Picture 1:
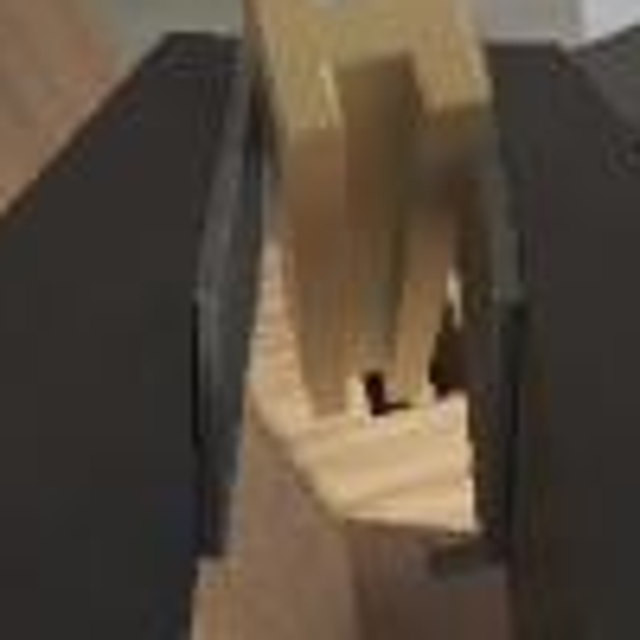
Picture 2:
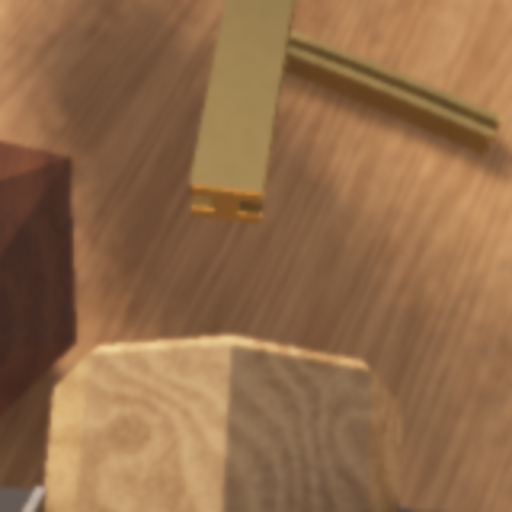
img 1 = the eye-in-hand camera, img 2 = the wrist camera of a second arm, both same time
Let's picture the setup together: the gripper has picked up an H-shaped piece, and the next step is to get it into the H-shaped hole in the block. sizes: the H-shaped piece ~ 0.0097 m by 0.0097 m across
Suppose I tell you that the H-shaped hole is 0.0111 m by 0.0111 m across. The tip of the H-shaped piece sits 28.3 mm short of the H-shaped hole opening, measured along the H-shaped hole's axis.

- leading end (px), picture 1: (354,355)
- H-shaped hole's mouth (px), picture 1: (409,351)
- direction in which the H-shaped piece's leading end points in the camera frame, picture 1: [-0.05, 0.42, 0.91]
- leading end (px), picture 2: (225,206)
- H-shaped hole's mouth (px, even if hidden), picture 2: (223,393)
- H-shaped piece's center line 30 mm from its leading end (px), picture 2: (256,32)
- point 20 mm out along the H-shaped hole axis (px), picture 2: (232,241)
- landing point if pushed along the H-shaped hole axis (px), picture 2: (212,406)
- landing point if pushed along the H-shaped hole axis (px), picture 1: (348,380)
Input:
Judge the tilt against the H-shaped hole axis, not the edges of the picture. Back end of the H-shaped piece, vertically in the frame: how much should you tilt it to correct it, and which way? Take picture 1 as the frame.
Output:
5°, down
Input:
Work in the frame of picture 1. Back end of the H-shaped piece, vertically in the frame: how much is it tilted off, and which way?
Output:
5°, up
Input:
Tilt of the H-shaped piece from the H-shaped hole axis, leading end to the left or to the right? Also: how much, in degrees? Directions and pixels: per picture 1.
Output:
right, 1°
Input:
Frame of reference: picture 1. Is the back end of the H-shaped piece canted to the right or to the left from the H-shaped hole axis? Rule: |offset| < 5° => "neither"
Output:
neither
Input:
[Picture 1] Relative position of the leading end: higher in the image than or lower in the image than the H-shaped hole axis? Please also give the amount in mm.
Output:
lower, 3.1 mm
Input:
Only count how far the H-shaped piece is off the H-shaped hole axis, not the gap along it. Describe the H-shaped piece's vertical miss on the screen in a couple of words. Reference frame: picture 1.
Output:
Too far down
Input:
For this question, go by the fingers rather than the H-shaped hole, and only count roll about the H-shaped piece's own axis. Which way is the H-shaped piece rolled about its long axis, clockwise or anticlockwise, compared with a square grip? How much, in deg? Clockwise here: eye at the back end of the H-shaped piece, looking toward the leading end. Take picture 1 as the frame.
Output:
anticlockwise, 15°
